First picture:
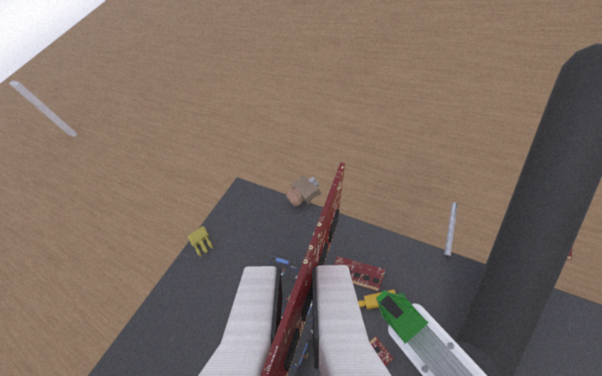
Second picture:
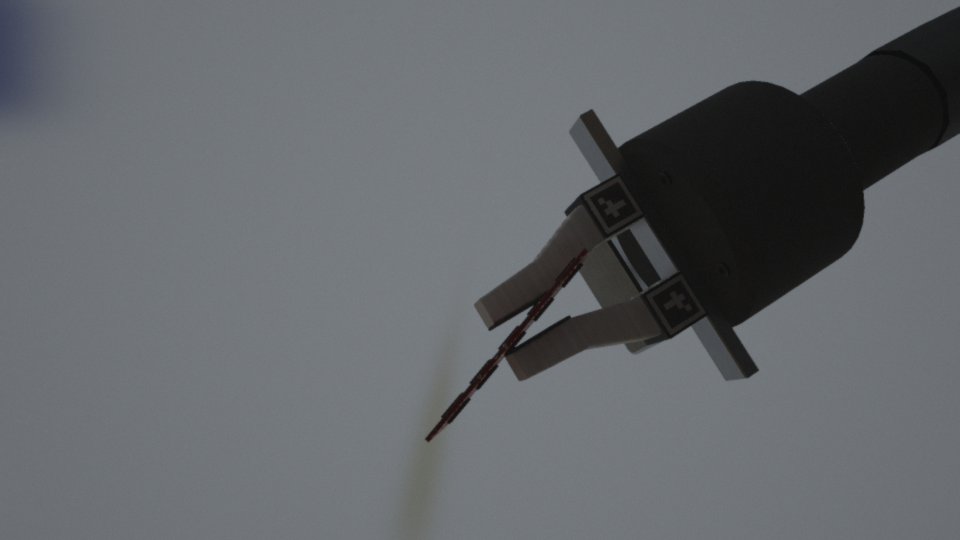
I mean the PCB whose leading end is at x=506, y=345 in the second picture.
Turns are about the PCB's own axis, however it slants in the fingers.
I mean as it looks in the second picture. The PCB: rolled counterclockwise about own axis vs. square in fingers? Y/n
yes

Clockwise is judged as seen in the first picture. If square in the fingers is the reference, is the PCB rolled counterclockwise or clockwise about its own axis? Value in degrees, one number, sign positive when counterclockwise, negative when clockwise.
-19

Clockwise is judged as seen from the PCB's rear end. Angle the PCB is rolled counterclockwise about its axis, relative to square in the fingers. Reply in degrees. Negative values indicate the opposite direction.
-19
